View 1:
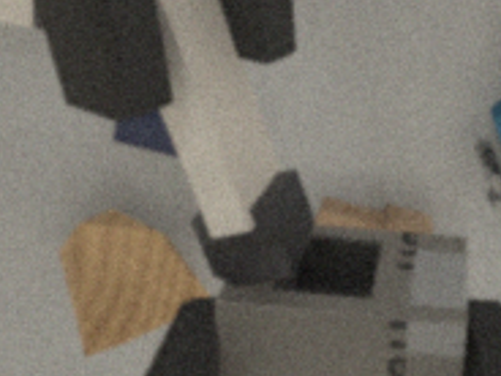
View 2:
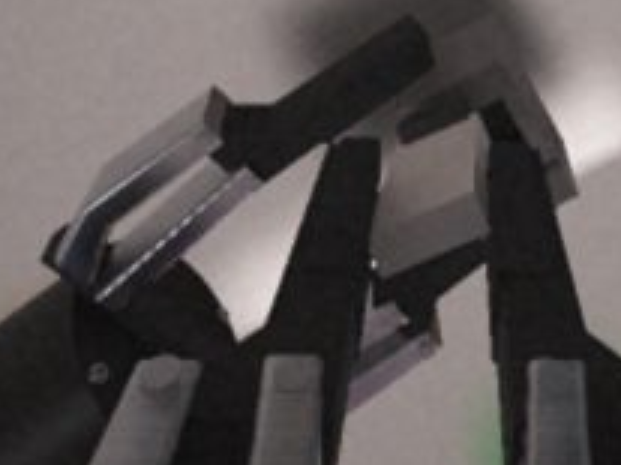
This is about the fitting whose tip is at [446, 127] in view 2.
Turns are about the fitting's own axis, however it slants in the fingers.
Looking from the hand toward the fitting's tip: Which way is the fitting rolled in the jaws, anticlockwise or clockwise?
Anticlockwise
